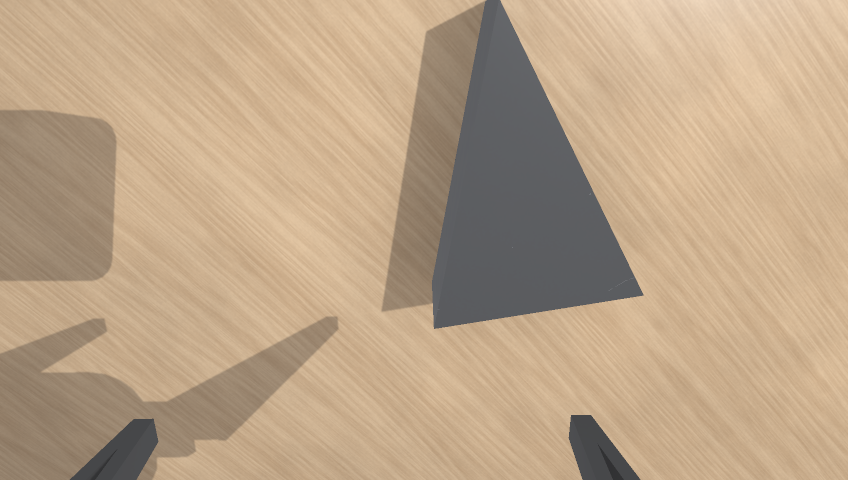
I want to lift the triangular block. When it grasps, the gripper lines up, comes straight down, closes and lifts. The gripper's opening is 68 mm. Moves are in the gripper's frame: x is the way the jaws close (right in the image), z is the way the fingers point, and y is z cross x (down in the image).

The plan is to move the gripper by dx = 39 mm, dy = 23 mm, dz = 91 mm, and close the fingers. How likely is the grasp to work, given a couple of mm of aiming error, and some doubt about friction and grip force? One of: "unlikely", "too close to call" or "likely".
too close to call

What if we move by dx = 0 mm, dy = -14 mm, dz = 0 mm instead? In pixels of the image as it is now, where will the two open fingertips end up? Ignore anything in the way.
[140, 357] and [577, 353]

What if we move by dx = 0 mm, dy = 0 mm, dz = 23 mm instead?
[204, 353] and [542, 350]

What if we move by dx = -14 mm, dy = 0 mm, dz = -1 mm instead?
[65, 435] and [483, 431]

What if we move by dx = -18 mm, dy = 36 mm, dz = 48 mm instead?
[185, 423] and [445, 421]
